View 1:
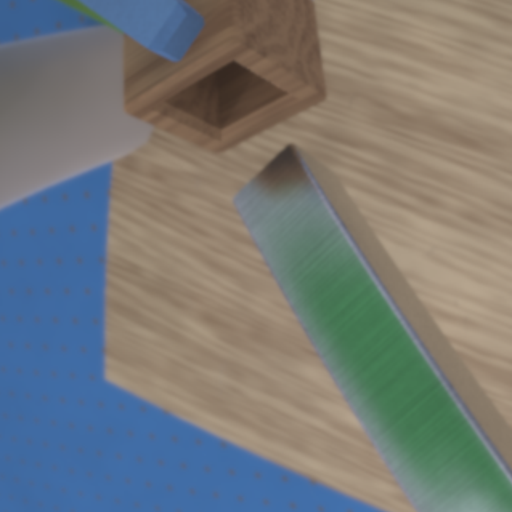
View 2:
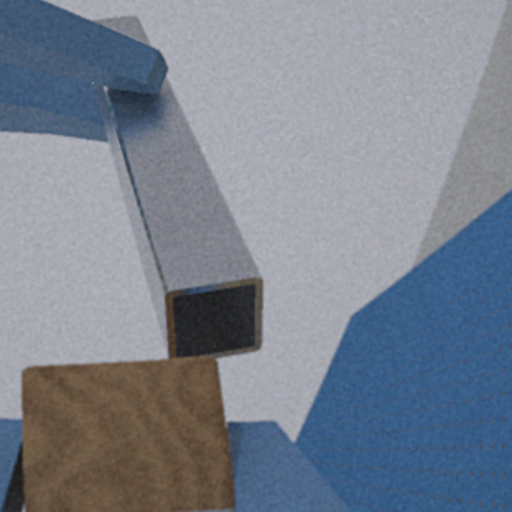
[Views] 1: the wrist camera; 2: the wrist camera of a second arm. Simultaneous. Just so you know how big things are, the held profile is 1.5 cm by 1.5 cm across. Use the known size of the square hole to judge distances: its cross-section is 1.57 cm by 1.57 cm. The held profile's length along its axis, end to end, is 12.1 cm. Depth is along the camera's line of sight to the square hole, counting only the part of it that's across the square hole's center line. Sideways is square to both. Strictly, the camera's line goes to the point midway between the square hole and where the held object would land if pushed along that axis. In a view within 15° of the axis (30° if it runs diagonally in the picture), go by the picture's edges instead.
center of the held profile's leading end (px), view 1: [284, 186]
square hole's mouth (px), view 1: [226, 103]
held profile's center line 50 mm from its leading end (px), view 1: [425, 409]
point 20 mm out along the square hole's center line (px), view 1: [238, 211]
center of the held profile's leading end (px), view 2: [215, 322]
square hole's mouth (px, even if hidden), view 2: [118, 397]
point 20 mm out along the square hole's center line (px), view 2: [109, 278]
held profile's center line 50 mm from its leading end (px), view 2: [157, 165]
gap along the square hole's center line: 11 mm
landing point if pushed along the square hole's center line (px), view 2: [224, 388]
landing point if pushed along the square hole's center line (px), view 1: [277, 133]
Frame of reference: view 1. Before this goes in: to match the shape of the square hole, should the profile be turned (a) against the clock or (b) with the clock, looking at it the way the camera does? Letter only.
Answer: a
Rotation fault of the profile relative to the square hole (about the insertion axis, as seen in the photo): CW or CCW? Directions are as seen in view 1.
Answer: CW
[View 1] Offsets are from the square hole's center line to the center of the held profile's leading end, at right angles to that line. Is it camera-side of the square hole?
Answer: No.
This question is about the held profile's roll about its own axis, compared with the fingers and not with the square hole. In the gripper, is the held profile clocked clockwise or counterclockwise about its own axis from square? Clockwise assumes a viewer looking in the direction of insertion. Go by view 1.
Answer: counterclockwise
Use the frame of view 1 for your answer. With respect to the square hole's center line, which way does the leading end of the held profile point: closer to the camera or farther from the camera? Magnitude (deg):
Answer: farther, 17°
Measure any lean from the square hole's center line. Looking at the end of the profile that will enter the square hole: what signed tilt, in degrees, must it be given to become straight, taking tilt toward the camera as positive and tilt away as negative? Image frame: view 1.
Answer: 17°
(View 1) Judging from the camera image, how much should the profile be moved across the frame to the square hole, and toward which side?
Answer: 8 mm toward the left
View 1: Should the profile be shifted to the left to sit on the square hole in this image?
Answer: Yes
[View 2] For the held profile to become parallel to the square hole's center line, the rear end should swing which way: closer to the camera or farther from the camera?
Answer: closer
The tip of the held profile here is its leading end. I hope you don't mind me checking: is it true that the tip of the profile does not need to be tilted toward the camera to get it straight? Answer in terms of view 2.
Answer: Yes
